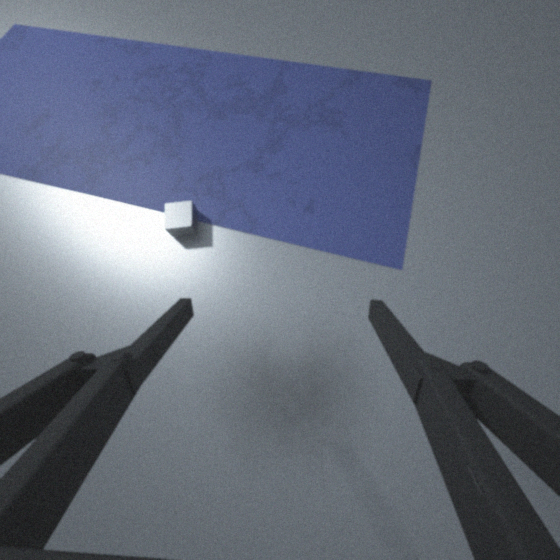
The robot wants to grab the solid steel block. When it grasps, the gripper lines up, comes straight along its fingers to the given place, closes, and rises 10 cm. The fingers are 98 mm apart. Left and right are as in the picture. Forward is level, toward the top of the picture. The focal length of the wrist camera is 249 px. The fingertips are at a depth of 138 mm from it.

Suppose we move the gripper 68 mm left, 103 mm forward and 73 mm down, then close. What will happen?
It's held firmly, and lifts cleanly.

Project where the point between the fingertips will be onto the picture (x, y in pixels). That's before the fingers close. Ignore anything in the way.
(213, 219)
